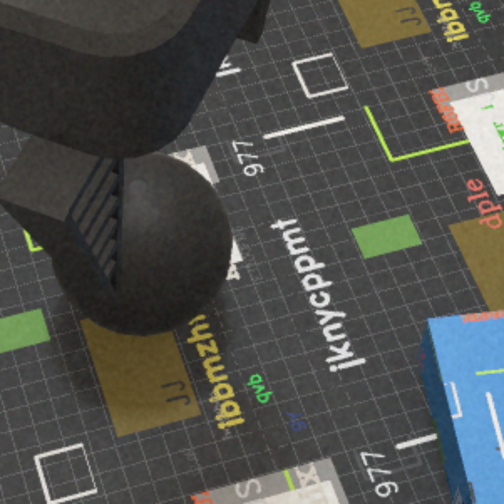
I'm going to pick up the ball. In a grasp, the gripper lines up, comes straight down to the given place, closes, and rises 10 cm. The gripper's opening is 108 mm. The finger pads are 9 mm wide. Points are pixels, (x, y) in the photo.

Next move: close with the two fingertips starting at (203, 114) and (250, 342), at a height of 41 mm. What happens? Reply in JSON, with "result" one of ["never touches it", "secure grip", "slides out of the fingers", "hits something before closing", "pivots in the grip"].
{"result": "slides out of the fingers"}
